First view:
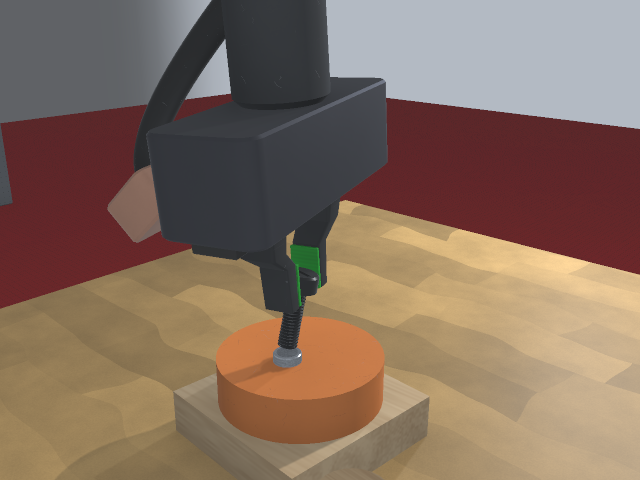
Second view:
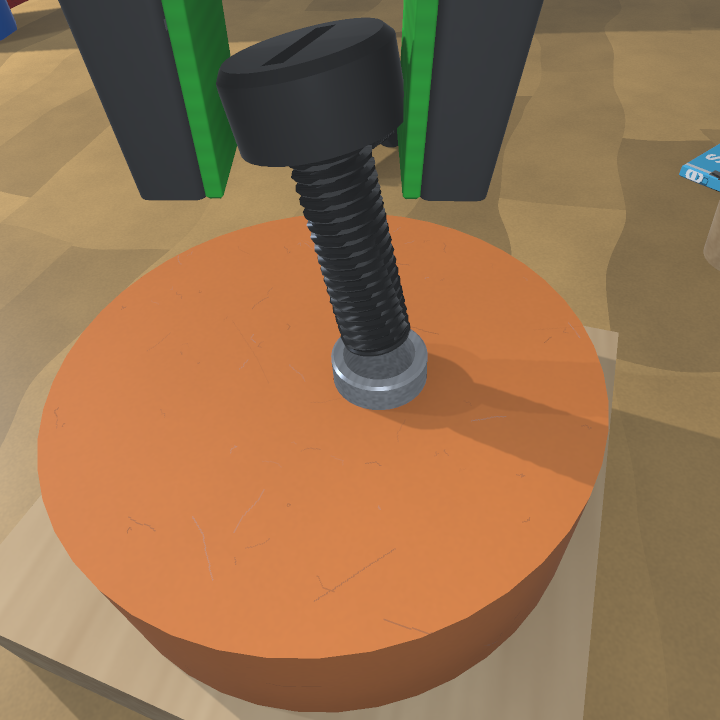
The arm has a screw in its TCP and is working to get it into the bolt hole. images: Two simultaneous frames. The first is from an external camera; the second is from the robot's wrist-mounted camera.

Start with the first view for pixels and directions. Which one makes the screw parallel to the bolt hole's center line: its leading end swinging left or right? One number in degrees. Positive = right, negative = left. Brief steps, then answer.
Leading end at [287, 345]
30 mm back along its center line: [297, 288]
If it were straight, that would be at [286, 289]
The difference has a component of 11.2 px right
At about 2.09 px/mm, that's 11.2 / 2.09 = 5.4 mm
Its rear end leans asin(5.4 / 30) = 10° that way, so its leading end points left
=> 10
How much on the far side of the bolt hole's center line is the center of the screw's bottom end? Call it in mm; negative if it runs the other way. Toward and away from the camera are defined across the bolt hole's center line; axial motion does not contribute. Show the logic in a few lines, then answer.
The first view: leading end at [287, 345], bolt hole at [287, 352]
The second view: leading end at [376, 335], bolt hole at [379, 352]
Let g be the gap along the axis, d the offset away from the first view's camera, and s the offset to the right in the first view
s ≈ 0.0 mm
In the first view it looks 3.3 mm out along the axis: 0.88 g + 0.48 d = 3.3
In the second view it looks -0.2 mm across the axis (right is positive): -0.88 d - 0.48 s = -0.2
Solving: g = 3.6 mm, d = 0.2 mm
=> 0.2
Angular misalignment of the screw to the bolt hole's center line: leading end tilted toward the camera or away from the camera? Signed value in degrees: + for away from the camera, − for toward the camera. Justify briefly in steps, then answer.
If it were straight, the screw would be seen about 62° from end-on
It's seen about 67° from end-on
Its rear end leans 67 - 62 = 5° away from the camera, so its leading end points toward the camera
=> -5
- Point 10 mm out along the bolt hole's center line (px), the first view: [287, 333]
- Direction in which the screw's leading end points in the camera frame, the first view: [-0.18, 0.95, 0.24]
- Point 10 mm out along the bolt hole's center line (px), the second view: [376, 300]
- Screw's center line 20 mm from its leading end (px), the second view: [343, 207]
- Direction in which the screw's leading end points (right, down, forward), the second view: [0.22, 0.75, 0.62]
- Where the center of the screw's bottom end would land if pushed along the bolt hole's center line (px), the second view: [377, 353]
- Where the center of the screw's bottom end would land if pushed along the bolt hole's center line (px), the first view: [287, 351]
